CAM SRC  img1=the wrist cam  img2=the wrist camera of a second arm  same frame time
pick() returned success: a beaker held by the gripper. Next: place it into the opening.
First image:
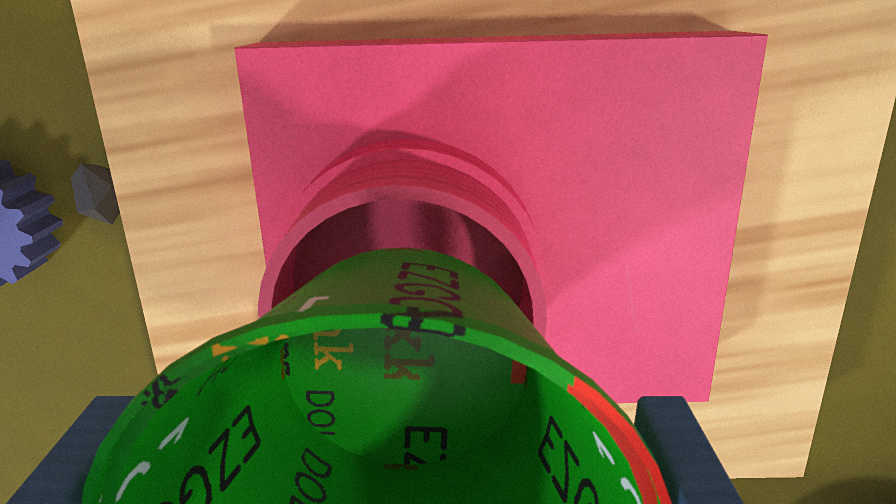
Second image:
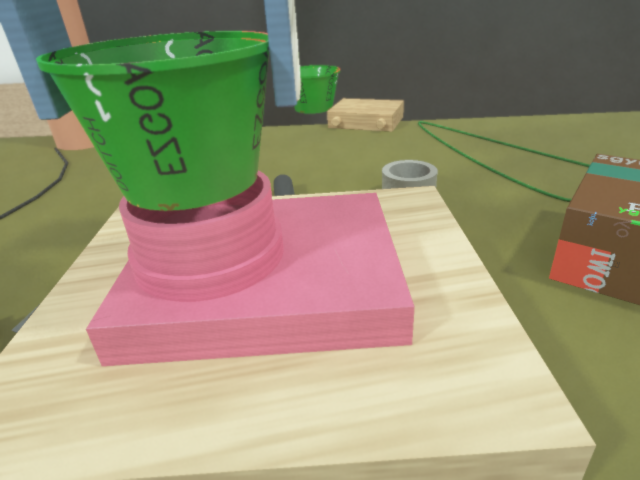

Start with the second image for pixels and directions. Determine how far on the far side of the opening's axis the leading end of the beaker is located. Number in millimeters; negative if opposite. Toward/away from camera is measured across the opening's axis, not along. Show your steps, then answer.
The second image: leading end at [192, 180], opening at [196, 191]
The first image: leading end at [405, 364], opening at [402, 324]
Let g be the gap along the axis, d the offset away from the second image's camera, and s the offset to the right in the second image
s ≈ -0.6 mm
In the second image it looks 3.7 mm out along the axis: 0.92 g + 0.39 d = 3.7
In the first image it looks 6.5 mm out along the axis: 0.49 g - 0.78 d - 0.39 s = 6.5
Solving: g = 5.9 mm, d = -4.3 mm
Final answer: -4.3

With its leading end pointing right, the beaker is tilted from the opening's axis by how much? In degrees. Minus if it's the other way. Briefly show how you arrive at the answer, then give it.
Leading end at [192, 180]
30 mm back along its center line: [171, 85]
If it were straight, that would be at [171, 85]
The difference has a component of 0.0 px right
At about 3.57 px/mm, that's 0.0 / 3.57 = 0.0 mm
Its back end leans asin(0.0 / 30) = 0° that way
Final answer: 0

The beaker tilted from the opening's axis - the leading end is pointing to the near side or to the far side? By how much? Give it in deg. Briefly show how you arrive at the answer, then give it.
If it were straight, the beaker would be seen about 69° from end-on
It's seen about 69° from end-on
Its back end leans 69 - 69 = 0°
Final answer: 0°
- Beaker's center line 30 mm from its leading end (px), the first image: [389, 497]
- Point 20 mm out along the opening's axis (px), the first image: [392, 391]
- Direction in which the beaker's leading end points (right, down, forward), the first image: [0.00, -0.38, 0.93]
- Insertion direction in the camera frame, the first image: [0.00, -0.38, 0.93]
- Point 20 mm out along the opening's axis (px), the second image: [184, 134]
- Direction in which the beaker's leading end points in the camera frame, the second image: [0.05, 0.86, 0.51]
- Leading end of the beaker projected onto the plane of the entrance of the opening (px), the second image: [196, 196]
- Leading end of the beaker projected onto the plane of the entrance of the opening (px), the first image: [407, 346]
